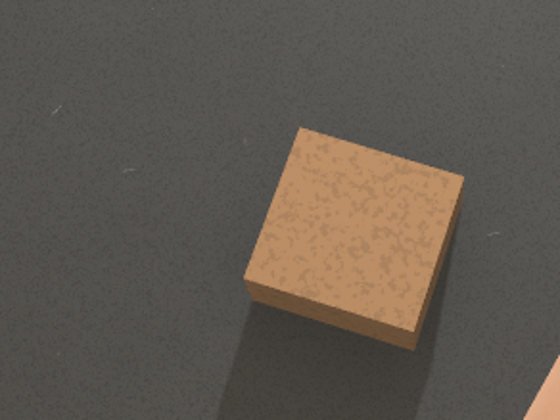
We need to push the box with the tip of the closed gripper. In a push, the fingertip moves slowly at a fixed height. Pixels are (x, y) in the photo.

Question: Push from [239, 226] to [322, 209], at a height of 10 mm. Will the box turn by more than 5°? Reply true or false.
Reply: true
